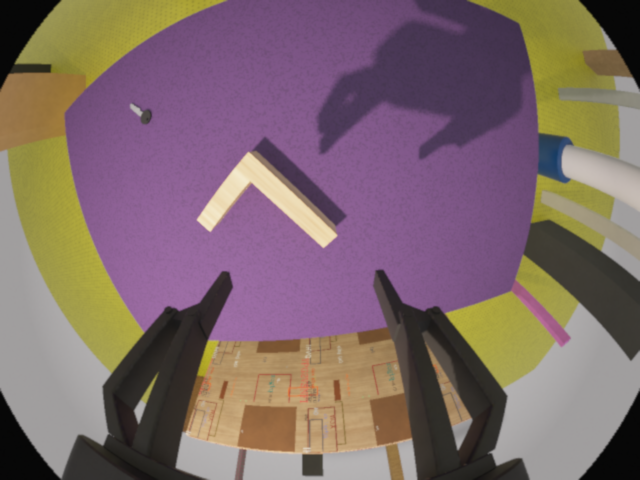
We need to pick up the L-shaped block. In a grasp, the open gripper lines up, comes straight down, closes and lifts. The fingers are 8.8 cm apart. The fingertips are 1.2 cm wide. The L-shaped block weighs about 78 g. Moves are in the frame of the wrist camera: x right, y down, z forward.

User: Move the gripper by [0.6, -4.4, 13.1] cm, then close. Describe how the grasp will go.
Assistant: It swings in the fingers, since they grip too far from its center of mass.

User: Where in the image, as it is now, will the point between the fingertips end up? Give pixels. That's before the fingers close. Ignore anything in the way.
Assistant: [315, 222]

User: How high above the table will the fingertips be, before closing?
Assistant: 0.3 cm
